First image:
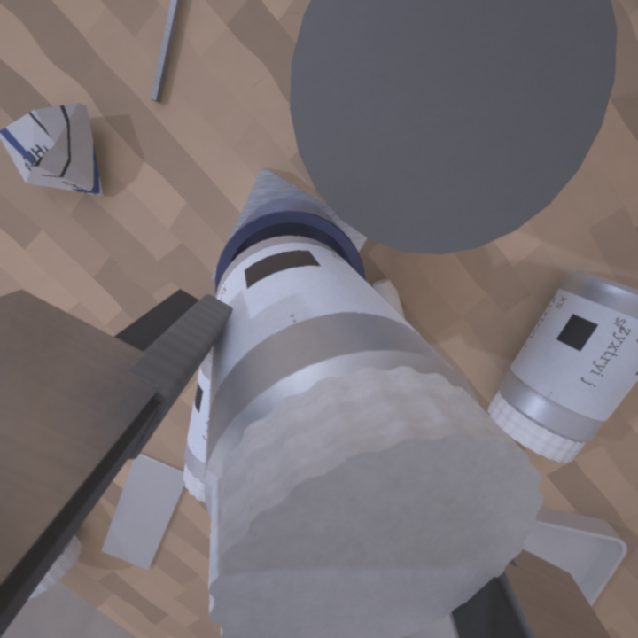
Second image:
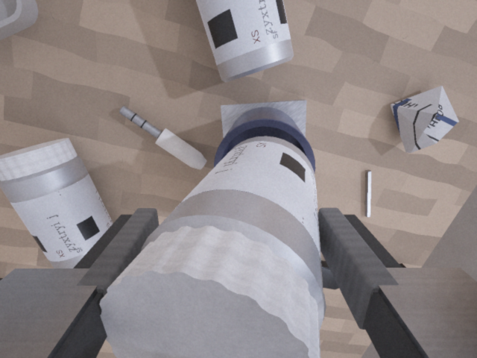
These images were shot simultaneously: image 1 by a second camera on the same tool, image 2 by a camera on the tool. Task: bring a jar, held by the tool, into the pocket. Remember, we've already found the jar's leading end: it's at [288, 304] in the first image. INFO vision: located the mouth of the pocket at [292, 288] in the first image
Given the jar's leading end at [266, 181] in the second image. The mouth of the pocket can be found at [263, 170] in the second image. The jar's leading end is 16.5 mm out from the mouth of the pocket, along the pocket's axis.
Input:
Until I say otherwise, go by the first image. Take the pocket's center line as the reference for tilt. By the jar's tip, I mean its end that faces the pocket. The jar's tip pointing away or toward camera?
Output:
toward
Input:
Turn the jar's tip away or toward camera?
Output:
away
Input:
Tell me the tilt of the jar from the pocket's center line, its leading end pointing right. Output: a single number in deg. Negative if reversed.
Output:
-8.5
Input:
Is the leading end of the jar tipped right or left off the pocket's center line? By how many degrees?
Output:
8.5° left
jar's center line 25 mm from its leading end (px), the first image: [303, 342]
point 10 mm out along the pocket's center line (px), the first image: [292, 298]
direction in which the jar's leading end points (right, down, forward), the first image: [-0.24, -0.44, 0.86]
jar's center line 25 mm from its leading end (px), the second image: [256, 208]
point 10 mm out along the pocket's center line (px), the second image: [263, 177]
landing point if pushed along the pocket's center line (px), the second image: [266, 169]
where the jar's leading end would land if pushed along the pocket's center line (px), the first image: [288, 288]
